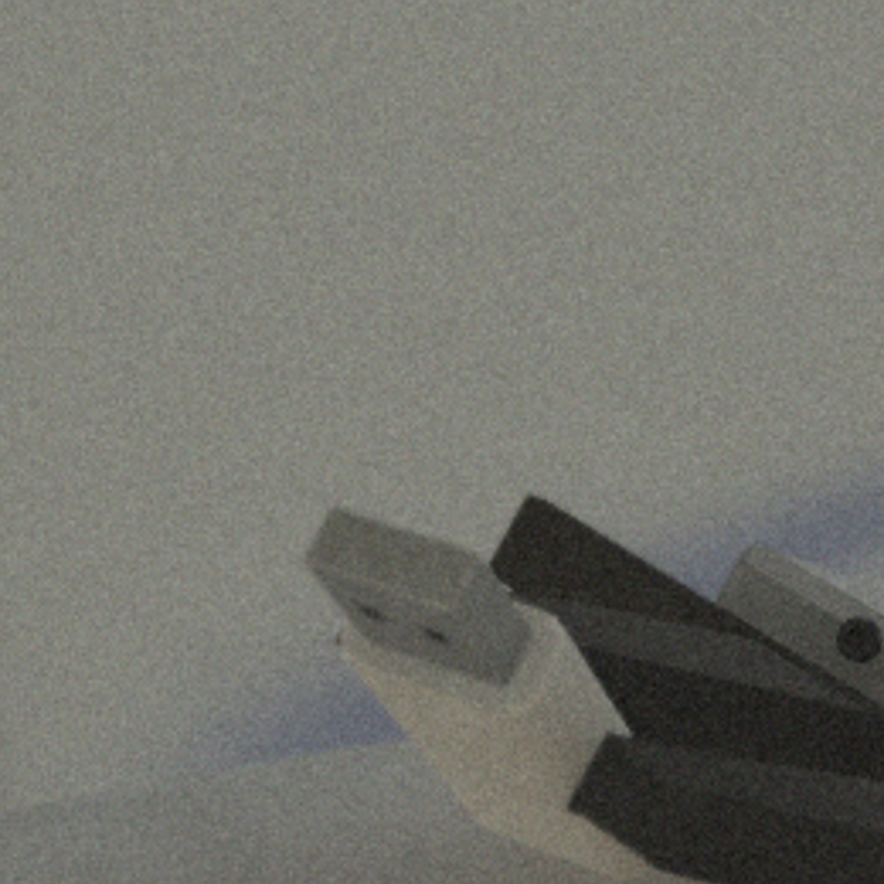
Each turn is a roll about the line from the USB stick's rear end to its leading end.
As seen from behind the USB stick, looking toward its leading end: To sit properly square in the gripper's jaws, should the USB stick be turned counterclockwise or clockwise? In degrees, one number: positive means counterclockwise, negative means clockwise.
13
